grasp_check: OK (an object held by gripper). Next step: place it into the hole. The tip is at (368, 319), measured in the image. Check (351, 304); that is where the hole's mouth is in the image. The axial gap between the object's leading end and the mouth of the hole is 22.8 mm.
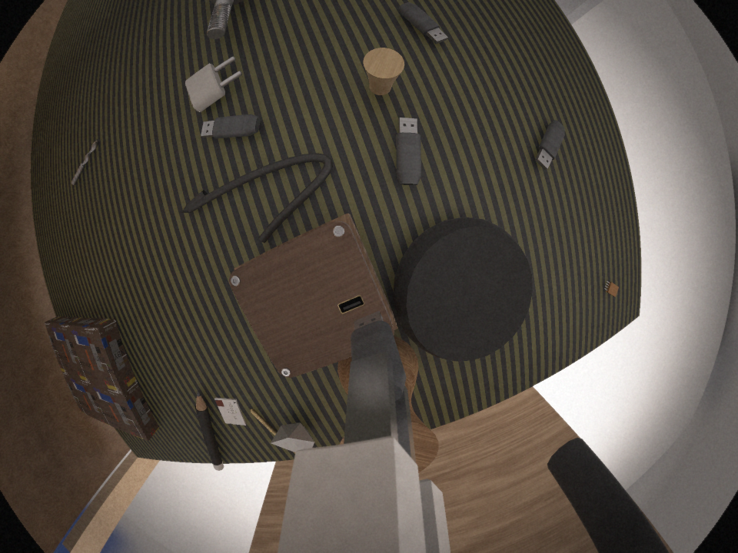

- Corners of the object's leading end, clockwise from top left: (353, 320), (379, 310), (382, 318), (357, 328)
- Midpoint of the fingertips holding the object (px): (380, 375)
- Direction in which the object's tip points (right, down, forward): [-0.09, -0.33, 0.94]

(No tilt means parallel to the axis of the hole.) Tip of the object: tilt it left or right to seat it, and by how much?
Right by 3°

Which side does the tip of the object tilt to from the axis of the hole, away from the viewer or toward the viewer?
Toward

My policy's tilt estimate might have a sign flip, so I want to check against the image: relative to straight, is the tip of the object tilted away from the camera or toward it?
The tip is tilted toward the camera.
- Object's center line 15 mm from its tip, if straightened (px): (369, 333)
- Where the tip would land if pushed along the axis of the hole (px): (367, 303)
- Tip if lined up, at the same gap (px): (349, 320)
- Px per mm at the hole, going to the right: 1.9
